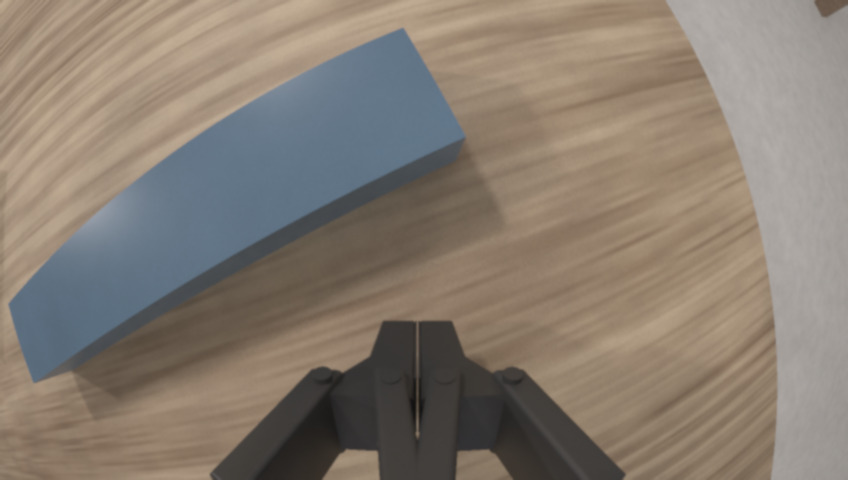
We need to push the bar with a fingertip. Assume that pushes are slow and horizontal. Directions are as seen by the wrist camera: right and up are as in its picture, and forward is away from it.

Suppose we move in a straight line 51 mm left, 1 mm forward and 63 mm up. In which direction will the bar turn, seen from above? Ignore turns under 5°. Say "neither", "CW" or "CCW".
CCW
